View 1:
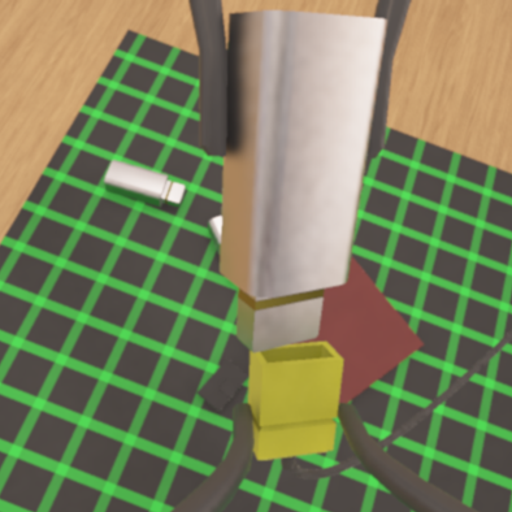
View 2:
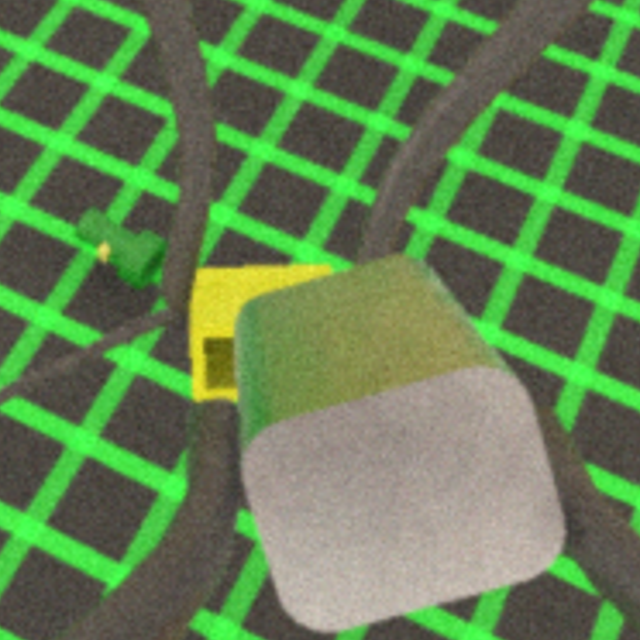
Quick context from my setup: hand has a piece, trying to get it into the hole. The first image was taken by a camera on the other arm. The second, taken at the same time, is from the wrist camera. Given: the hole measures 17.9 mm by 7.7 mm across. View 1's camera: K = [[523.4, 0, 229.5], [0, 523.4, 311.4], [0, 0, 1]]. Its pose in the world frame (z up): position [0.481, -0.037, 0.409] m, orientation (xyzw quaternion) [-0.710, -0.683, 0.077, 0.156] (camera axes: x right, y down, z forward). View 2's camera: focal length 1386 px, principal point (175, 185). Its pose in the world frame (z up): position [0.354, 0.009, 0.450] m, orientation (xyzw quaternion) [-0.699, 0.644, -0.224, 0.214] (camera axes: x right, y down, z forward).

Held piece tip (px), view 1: (277, 338)
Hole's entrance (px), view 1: (296, 353)
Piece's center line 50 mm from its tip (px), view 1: (298, 108)
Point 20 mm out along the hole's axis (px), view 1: (302, 279)
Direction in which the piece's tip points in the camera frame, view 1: [-0.04, 0.89, 0.45]
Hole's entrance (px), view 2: (268, 361)
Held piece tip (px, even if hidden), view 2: (335, 319)
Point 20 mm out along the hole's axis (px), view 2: (274, 418)
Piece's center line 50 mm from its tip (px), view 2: (382, 443)
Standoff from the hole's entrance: 9 mm
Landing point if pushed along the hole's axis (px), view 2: (330, 297)
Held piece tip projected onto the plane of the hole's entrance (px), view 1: (274, 372)
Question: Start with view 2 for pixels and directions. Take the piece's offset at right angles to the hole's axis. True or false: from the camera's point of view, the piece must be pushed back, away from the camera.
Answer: True
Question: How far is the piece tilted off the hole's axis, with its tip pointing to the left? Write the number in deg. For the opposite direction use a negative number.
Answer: 1
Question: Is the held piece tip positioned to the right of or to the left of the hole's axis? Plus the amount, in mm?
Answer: Right, 10 mm
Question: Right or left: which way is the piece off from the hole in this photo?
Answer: It's off to the right.
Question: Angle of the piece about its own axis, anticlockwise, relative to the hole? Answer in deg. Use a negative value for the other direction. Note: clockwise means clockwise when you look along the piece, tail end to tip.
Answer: 15
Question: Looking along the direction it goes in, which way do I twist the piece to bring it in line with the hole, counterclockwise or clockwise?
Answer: Twist it 15° clockwise.
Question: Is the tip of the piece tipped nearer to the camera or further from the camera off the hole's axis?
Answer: Further
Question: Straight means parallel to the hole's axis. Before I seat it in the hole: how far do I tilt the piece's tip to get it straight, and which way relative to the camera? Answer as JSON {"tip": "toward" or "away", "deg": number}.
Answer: {"tip": "toward", "deg": 5}
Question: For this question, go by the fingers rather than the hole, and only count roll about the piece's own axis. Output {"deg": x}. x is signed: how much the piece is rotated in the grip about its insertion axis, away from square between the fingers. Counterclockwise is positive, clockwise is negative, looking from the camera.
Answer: {"deg": 18}
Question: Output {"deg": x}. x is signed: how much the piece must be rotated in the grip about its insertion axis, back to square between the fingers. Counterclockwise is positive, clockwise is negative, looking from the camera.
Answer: {"deg": -18}
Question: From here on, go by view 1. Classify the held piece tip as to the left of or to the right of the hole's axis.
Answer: Left
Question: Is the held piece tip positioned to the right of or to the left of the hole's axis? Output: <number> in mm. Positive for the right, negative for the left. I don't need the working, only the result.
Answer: -5
